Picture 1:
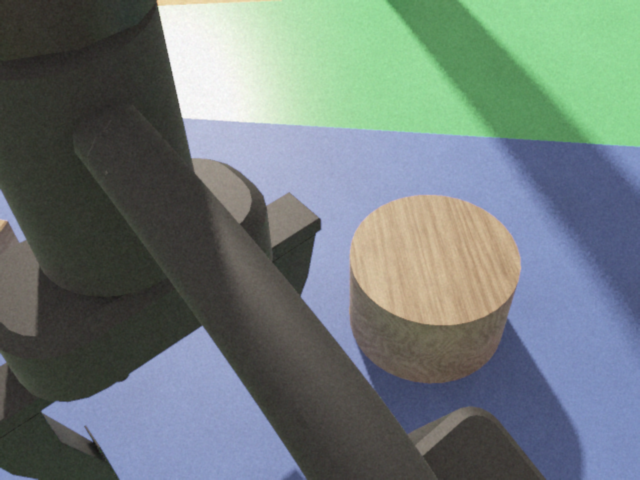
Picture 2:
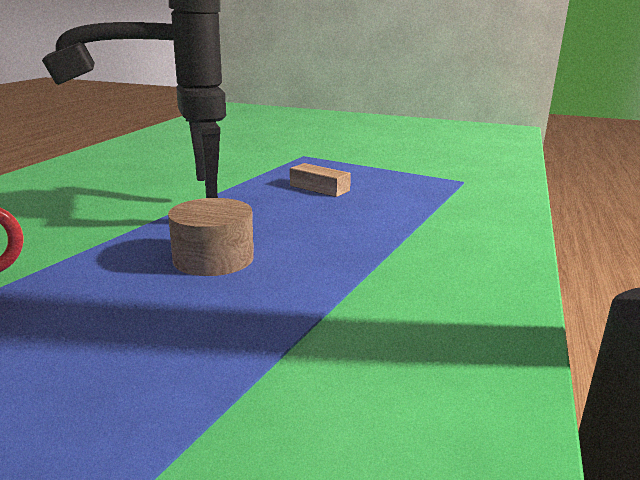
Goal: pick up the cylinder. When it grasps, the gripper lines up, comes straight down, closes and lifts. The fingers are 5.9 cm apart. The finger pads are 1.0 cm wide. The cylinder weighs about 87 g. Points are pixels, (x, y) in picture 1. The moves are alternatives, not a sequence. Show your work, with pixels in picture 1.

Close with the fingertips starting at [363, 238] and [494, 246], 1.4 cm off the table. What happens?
Way in: clear.
The fingers overlap it by 2.8 cm from their tips.
They meet a corner or a slope.
That's too steep for friction to hold.
Answer: It slips out as the fingers close.

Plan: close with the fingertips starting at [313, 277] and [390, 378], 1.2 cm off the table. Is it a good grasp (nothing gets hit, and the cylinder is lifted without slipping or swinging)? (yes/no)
Way in: clear.
The fingers overlap it by 2.9 cm from their tips.
They only catch its edge, so the first finger pushes it aside.
Answer: no
